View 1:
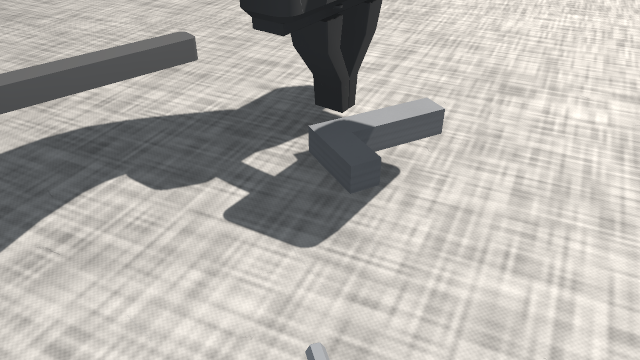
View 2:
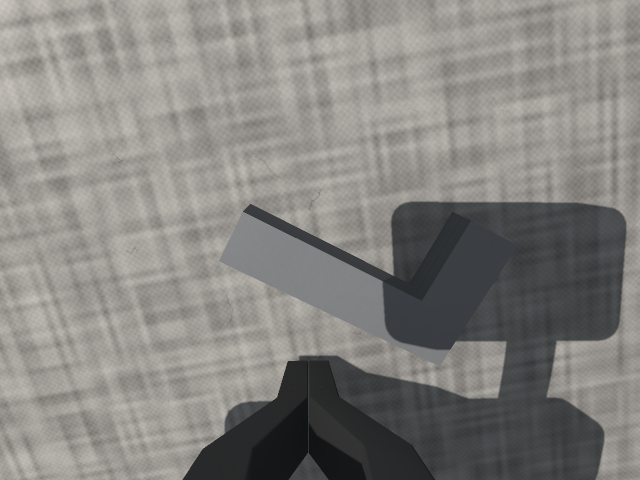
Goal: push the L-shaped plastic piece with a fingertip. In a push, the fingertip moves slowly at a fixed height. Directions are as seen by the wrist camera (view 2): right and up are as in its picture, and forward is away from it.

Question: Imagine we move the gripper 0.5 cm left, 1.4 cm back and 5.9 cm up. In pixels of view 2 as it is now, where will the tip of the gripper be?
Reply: (291, 200)

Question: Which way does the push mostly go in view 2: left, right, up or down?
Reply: up

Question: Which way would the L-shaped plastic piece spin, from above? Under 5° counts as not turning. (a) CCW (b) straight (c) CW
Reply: c

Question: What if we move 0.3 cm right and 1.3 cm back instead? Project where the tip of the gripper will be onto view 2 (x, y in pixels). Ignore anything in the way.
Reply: (316, 403)
